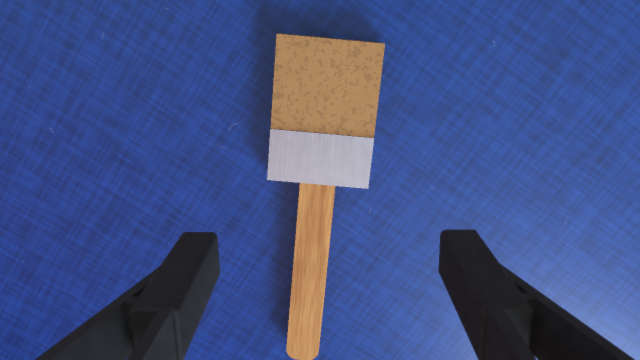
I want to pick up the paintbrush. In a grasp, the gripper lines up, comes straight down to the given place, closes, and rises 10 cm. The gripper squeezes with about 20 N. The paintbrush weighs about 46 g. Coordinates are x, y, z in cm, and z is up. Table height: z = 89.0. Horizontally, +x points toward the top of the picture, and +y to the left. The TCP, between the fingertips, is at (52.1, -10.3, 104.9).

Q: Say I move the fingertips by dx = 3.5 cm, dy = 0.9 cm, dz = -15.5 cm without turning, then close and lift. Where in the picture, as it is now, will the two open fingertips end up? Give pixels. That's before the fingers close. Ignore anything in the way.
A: (257, 56) and (360, 55)

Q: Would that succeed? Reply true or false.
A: false

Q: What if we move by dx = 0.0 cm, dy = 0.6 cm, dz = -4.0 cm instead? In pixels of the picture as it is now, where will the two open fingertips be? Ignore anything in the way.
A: (223, 199) and (391, 197)
